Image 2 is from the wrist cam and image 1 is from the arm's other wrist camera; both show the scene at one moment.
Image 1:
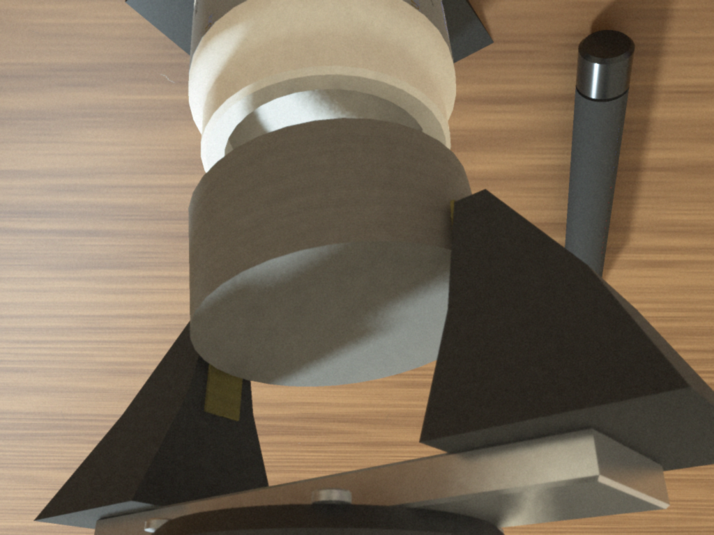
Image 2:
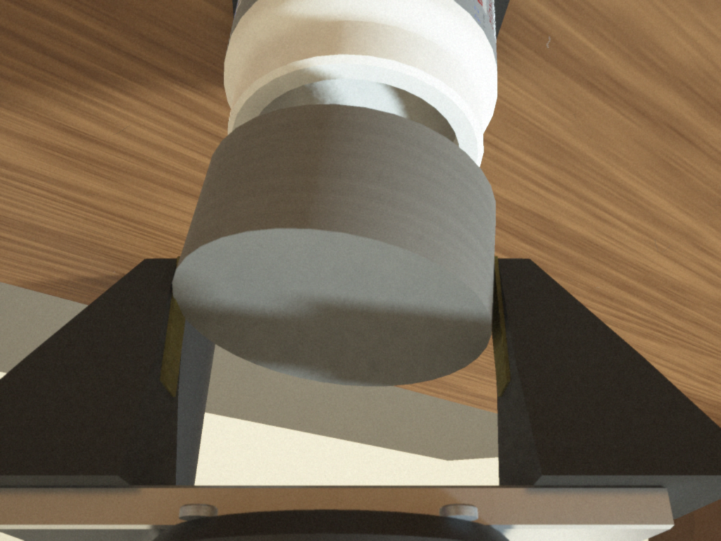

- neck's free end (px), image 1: (327, 162)
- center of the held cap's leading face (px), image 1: (331, 215)
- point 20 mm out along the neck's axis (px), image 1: (332, 243)
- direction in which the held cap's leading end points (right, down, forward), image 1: [-0.13, -0.85, 0.51]
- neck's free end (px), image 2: (354, 156)
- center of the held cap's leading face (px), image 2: (350, 208)
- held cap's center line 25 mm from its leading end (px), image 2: (330, 321)
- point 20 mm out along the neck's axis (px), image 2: (347, 238)
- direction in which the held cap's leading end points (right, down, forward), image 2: [0.13, -0.84, 0.52]
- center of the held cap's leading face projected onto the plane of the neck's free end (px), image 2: (354, 155)
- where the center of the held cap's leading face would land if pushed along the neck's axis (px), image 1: (328, 163)
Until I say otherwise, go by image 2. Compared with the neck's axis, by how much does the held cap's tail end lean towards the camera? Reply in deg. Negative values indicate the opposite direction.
+1.3
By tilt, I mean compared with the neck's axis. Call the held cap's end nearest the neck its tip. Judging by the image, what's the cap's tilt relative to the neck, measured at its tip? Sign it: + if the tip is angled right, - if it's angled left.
3.8°
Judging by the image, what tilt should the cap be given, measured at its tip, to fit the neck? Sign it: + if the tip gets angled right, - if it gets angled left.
-3.8°
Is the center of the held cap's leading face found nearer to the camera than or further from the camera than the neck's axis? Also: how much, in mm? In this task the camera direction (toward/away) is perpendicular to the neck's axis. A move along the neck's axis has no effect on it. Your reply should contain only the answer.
nearer, 0.3 mm
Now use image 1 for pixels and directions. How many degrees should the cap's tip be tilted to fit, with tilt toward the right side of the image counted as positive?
3.9°
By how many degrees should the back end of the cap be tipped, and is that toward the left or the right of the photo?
3.9°, toward the left.
